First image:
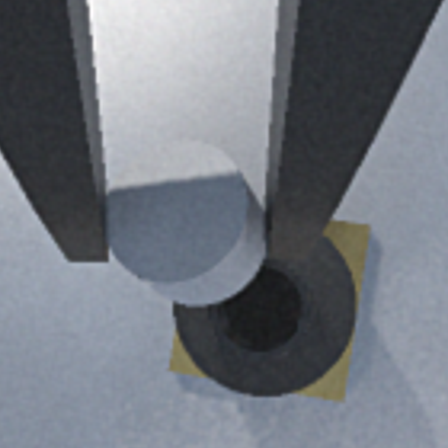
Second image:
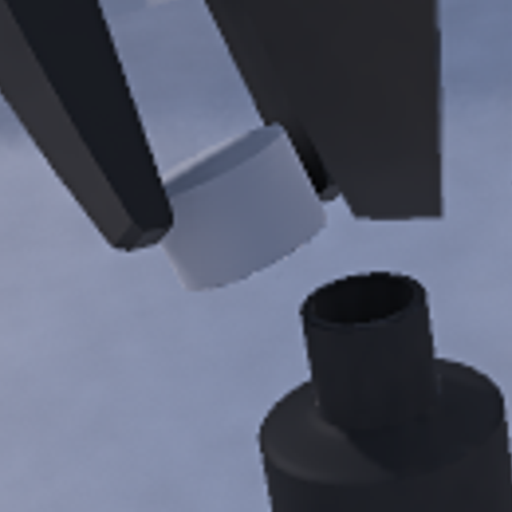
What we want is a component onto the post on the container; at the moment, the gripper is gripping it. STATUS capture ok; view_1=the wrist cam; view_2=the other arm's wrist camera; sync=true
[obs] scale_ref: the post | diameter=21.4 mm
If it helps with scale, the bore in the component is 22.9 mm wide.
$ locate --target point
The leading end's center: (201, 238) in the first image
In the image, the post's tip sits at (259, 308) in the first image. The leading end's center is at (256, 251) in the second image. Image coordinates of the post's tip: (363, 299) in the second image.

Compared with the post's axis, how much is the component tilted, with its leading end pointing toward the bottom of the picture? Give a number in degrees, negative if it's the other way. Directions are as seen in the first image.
16
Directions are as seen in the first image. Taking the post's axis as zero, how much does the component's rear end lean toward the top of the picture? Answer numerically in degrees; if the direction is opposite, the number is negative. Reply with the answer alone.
16
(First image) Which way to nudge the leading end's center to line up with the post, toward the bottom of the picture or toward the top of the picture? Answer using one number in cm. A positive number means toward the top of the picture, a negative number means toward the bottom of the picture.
-1.41
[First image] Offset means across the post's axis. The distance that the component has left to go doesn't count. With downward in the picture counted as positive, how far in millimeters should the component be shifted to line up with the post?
+14.1 mm
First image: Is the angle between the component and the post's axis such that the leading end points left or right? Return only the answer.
right
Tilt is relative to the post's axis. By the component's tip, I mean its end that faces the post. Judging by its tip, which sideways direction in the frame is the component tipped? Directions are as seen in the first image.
Right
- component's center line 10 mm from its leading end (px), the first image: (185, 222)
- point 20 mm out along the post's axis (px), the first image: (254, 313)
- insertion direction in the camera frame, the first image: [0.12, 0.05, 0.99]
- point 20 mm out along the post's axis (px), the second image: (345, 190)
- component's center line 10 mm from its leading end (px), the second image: (229, 200)
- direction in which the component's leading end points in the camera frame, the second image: [0.41, 0.88, 0.24]
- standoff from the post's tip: 0.88 cm
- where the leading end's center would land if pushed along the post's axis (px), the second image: (264, 298)
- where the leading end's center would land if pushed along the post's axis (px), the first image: (205, 240)
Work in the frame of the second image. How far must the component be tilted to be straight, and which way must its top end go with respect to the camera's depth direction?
9 degrees, top end toward the camera
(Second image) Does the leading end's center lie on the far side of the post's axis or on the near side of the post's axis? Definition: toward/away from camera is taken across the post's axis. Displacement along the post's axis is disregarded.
far side
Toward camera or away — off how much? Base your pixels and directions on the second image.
7.3 mm away from the camera.
